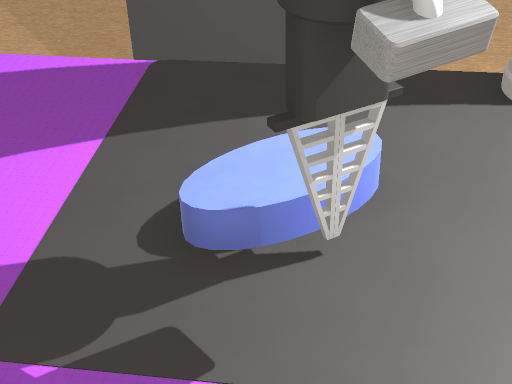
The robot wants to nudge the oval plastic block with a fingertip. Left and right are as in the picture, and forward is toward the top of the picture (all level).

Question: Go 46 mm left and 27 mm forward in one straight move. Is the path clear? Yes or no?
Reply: No
